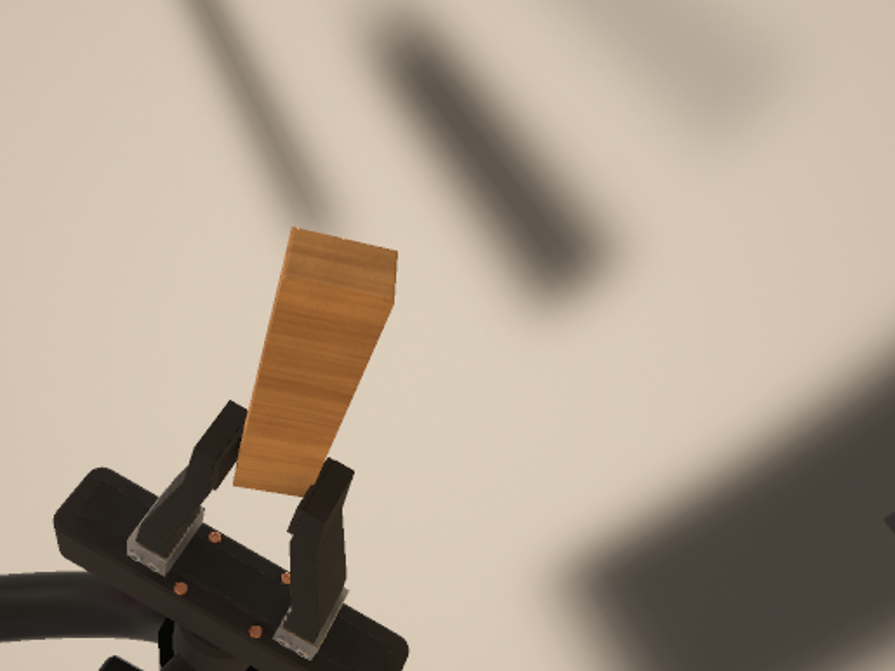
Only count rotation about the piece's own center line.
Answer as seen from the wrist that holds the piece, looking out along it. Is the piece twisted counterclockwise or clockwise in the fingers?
Clockwise
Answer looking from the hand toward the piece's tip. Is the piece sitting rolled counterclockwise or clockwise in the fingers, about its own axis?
Clockwise
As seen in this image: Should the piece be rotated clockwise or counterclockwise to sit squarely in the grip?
Clockwise
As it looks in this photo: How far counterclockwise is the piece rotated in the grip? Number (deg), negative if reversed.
22.3
